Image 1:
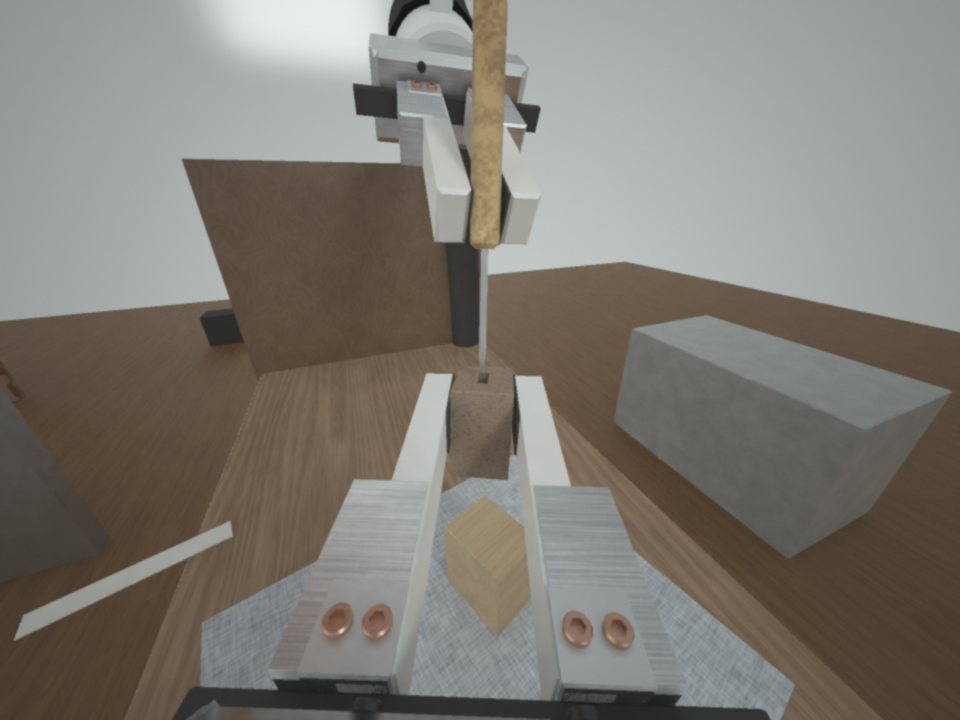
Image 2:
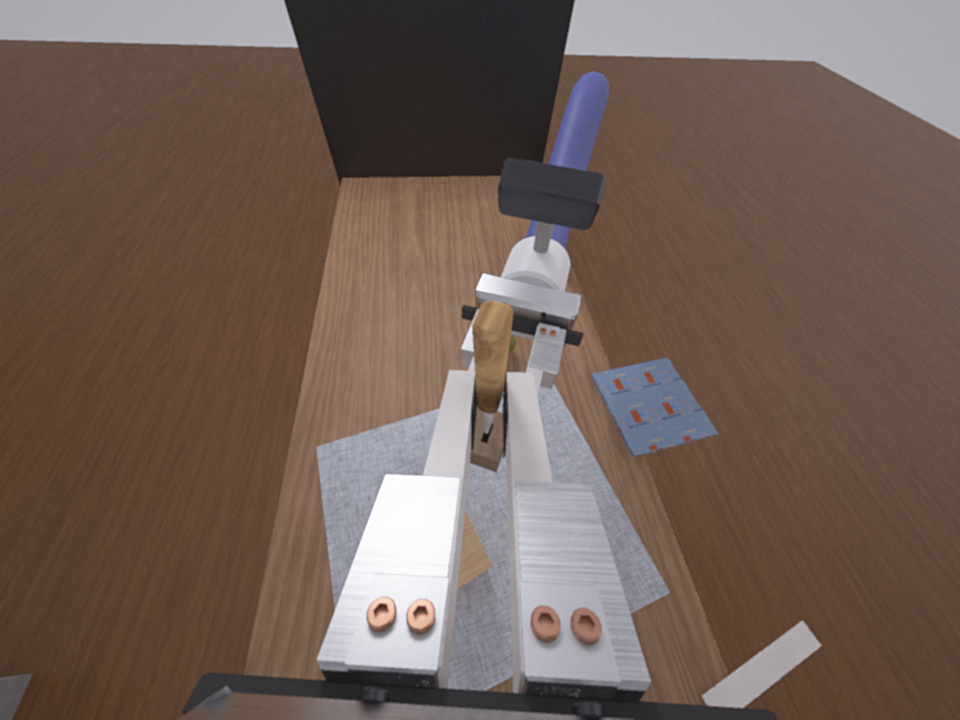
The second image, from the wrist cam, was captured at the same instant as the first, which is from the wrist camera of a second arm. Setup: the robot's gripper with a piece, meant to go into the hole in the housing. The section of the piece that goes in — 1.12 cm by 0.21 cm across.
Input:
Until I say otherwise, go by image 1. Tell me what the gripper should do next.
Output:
Move the piece 2 mm away from the camera. Then push it straight in.

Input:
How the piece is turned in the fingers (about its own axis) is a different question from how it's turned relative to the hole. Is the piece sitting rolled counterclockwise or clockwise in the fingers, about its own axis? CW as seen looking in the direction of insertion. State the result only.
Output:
clockwise
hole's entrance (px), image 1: (483,377)
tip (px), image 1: (482,372)
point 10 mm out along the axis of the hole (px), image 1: (484,357)
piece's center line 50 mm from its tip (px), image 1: (484,255)
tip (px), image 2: (489,428)
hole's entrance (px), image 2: (487,432)
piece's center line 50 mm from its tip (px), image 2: (489,402)
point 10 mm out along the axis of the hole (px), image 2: (487,428)
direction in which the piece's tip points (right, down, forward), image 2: [0.02, 0.45, 0.89]
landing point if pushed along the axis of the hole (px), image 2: (489,429)
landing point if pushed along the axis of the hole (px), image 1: (481,379)
